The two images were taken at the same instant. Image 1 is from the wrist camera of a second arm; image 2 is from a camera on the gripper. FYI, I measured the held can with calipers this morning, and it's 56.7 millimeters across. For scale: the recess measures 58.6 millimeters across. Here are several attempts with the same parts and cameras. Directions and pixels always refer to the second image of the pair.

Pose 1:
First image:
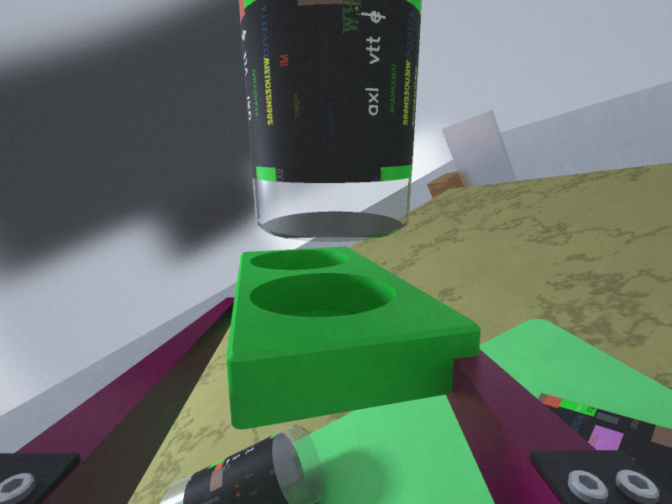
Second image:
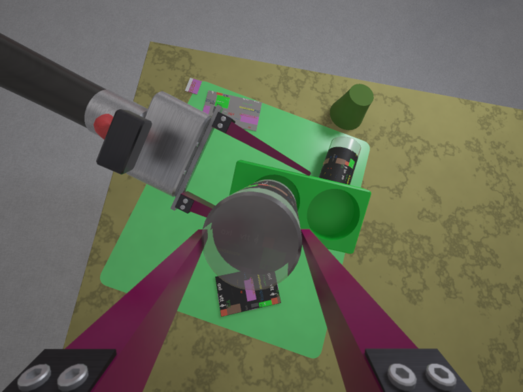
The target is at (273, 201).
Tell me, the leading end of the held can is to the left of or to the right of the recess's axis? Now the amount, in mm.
6.7 mm left
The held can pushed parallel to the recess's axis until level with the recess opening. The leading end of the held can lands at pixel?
(267, 202)

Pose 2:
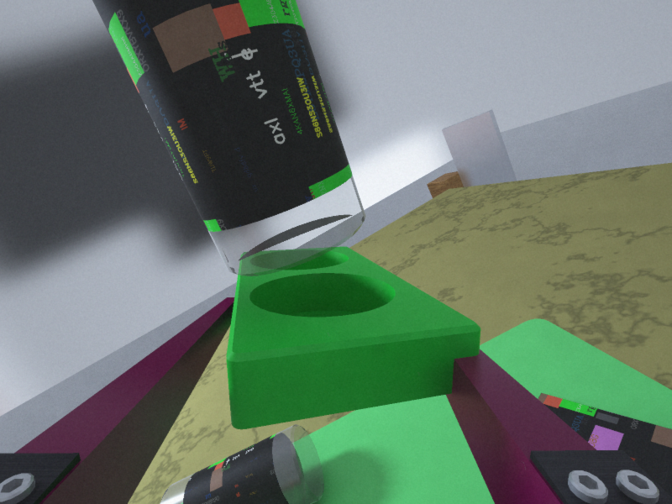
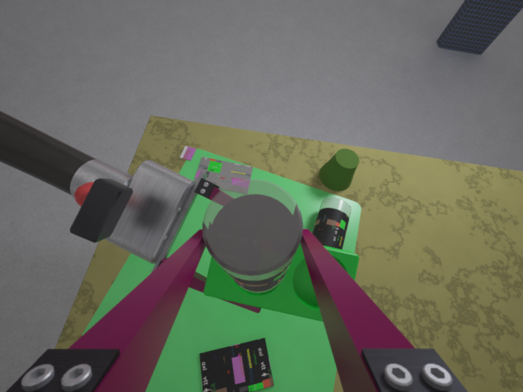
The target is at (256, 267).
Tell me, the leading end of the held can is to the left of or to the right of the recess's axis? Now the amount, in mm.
1.9 mm right
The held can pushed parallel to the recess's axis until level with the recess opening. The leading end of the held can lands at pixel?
(258, 258)

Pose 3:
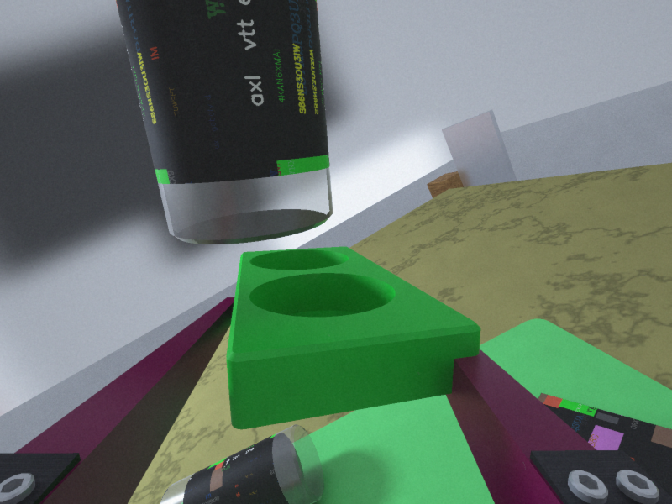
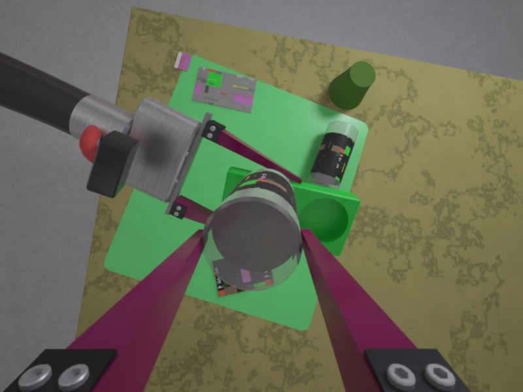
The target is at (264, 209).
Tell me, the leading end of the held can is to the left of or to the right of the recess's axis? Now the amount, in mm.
1.4 mm right
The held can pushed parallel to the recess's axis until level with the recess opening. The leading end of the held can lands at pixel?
(265, 187)
